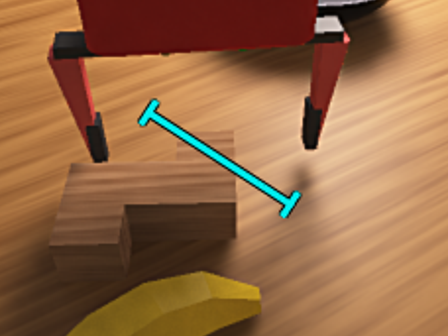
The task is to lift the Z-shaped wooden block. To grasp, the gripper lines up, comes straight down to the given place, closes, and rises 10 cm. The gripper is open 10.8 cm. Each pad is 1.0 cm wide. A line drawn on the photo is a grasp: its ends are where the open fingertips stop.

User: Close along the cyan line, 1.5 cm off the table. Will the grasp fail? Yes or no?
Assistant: Yes
